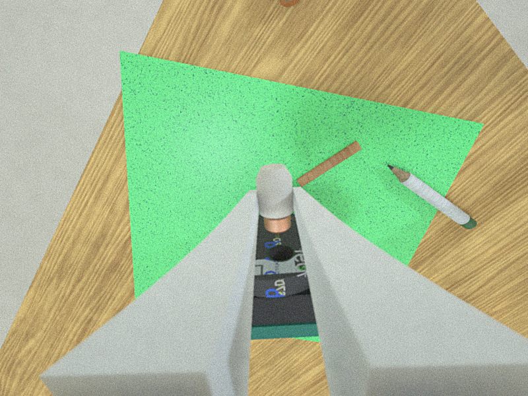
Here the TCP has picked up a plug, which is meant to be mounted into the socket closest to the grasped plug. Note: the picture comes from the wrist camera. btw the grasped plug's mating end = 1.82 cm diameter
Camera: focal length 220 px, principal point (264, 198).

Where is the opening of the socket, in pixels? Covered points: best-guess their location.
(280, 252)

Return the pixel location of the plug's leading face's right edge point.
(287, 227)

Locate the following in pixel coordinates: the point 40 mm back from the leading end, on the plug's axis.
(273, 172)

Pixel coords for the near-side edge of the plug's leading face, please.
(278, 233)

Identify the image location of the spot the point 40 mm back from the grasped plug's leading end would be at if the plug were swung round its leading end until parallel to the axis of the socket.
(272, 172)

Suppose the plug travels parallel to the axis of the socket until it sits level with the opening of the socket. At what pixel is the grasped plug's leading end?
(280, 258)

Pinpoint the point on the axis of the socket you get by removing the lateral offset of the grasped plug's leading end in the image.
(278, 223)

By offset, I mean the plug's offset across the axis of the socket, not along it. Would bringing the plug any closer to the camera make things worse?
Yes

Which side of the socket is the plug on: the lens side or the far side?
the lens side

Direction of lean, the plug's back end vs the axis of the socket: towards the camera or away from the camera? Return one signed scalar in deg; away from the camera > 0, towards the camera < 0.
0.0

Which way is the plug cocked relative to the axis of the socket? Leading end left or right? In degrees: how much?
Left, 0.4 degrees
